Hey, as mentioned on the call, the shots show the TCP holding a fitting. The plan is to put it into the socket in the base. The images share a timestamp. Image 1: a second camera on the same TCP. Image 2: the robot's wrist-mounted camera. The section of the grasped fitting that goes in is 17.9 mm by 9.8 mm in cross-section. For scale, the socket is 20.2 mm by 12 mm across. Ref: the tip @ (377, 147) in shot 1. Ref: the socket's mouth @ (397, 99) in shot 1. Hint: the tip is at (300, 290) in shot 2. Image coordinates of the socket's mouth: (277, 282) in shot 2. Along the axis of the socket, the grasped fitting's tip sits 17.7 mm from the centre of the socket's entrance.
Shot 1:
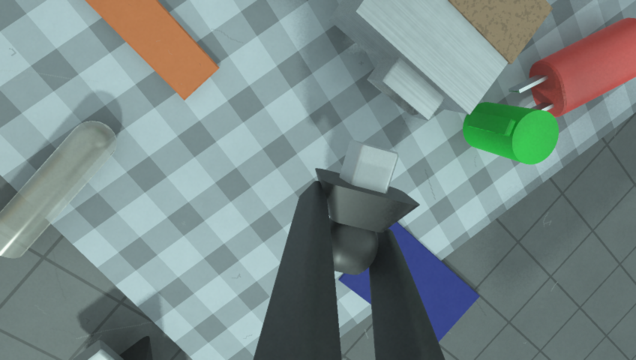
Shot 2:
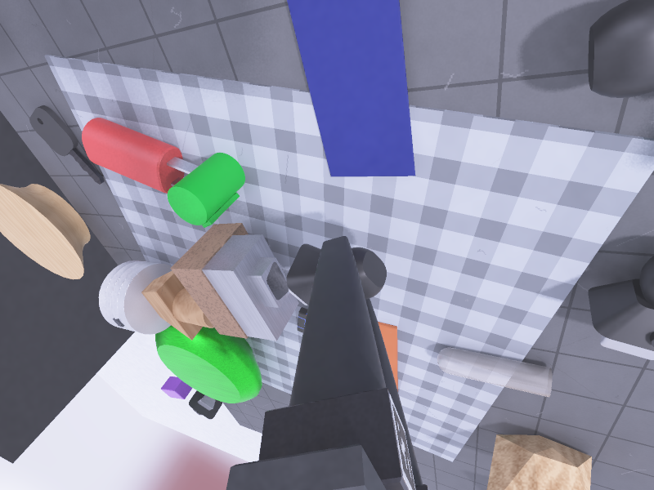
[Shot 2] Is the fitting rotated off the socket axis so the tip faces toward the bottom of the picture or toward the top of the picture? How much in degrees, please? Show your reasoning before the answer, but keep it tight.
Tip at (300, 290)
30 mm back along its center line: (348, 276)
If it were straight, that would be at (359, 294)
The difference has a component of 16.8 px toward the top of the picture
At about 2.41 px/mm, that's 16.8 / 2.41 = 7.0 mm
Its tail end leans asin(7.0 / 30) = 13° that way, so its tip points toward the bottom of the picture
=> down, 13 degrees

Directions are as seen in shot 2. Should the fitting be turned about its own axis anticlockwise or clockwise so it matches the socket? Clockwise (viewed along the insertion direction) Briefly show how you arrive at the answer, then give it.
Across its tip, its midline runs from (287, 279) to (312, 300)
Matched to the socket, that would run from (288, 277) to (311, 302)
So it's rolled about 8° anticlockwise
=> clockwise

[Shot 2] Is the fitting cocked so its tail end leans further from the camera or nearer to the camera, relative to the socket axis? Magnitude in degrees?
nearer, 15 degrees

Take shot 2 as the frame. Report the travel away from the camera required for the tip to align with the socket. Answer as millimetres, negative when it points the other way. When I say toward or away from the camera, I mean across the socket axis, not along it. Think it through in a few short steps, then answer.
Shot 2: tip at (300, 290), socket at (277, 282)
Shot 1: tip at (377, 147), socket at (397, 99)
Let g be the gap along the axis, d the offset away from shot 2's camera, and s the offset downward in shot 2
s ≈ 2.8 mm
In shot 2 it looks 10.9 mm out along the axis: 0.8 g + 0.61 d - 0.01 s = 10.9
In shot 1 it looks 4.1 mm across the axis (right is positive): -0.94 d - 0.33 s = 4.1
Solving: g = 17.7 mm, d = -5.3 mm
=> 5.3

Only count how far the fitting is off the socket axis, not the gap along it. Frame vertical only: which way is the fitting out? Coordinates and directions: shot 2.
Toward the bottom

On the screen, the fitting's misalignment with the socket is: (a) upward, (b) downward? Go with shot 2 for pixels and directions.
(b) downward
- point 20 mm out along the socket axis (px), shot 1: (363, 146)
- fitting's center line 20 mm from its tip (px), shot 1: (360, 202)
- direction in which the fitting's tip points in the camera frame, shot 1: [0.28, -0.94, -0.18]
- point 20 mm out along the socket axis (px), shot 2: (311, 284)
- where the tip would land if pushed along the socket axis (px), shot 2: (270, 288)
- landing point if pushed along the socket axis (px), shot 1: (408, 104)

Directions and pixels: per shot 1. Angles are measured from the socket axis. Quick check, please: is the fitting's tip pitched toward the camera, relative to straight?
Yes

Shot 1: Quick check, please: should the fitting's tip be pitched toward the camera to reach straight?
No
